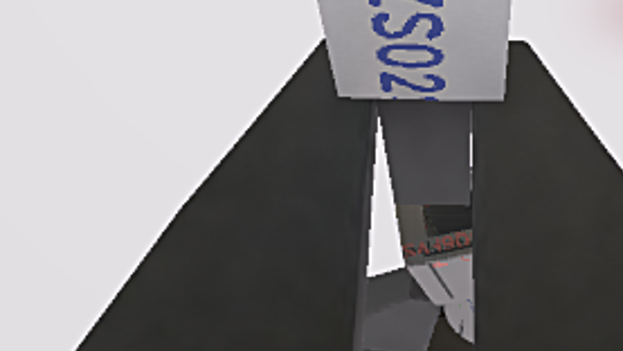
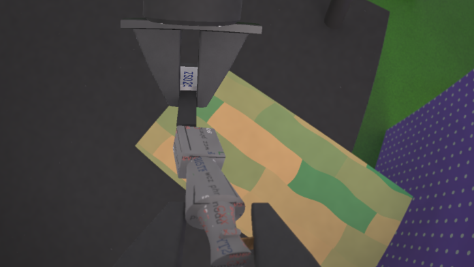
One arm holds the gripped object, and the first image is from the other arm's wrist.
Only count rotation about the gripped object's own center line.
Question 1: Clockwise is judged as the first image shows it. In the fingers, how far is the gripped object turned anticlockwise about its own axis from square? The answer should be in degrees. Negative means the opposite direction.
+16
